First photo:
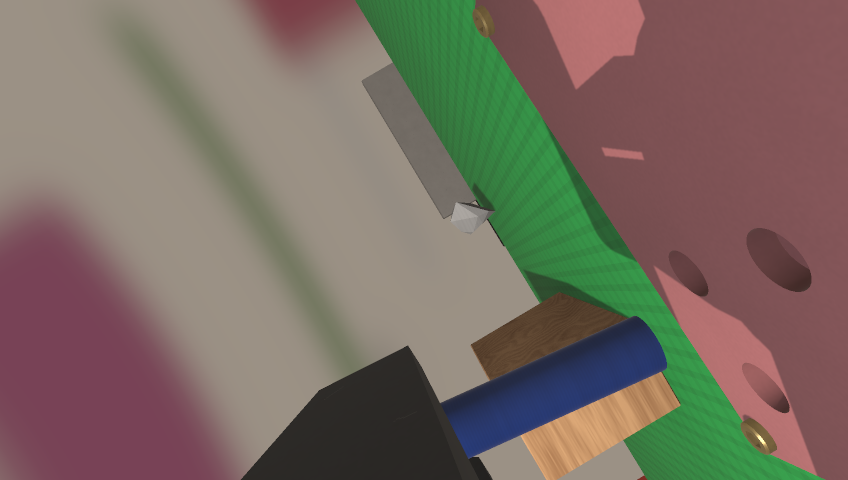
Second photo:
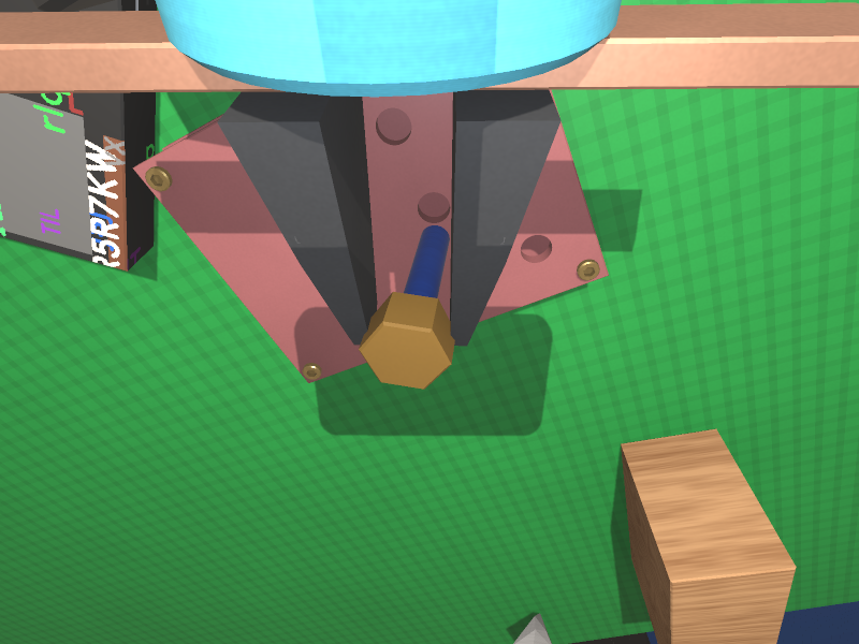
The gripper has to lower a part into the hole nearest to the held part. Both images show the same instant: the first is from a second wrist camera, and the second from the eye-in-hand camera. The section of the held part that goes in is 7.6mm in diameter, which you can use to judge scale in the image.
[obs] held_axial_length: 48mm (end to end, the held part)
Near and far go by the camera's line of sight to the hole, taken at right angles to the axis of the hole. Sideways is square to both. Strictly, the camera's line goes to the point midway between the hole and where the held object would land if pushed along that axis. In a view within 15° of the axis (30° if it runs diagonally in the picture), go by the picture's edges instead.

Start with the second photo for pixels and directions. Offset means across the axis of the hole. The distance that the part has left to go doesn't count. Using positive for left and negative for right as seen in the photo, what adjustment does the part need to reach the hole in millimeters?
+1 mm
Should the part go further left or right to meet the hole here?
left
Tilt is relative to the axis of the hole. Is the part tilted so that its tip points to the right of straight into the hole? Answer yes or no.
yes
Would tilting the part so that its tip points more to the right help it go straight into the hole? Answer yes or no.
no
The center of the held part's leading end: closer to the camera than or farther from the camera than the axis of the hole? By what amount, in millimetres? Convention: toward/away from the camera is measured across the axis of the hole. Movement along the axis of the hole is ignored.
0 mm
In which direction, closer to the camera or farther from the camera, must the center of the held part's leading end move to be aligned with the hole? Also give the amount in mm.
0 mm
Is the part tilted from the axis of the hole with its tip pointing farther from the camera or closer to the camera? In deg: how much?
Closer, 2.3°
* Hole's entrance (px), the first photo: (777, 259)
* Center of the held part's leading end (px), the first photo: (648, 342)
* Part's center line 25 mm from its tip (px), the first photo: (473, 421)
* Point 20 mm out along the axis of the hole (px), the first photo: (646, 338)
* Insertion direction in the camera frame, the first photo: [0.86, -0.51, 0.02]
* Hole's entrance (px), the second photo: (433, 208)
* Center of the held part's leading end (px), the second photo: (435, 238)
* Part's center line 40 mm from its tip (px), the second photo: (410, 333)
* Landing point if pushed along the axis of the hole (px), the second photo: (436, 208)
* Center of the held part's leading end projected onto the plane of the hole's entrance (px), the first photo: (778, 264)
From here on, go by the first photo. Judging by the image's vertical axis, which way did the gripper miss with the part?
Down
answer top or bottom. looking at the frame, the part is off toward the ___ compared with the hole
bottom
